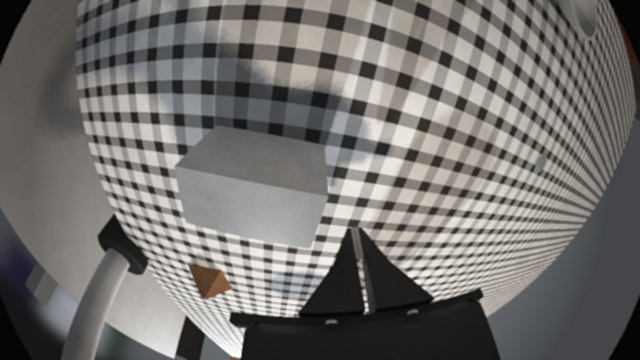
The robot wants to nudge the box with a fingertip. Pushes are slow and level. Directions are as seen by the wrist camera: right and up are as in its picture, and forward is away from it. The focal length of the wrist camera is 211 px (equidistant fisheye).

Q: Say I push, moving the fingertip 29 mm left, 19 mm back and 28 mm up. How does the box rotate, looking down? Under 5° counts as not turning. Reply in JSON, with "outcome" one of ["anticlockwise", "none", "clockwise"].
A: {"outcome": "anticlockwise"}
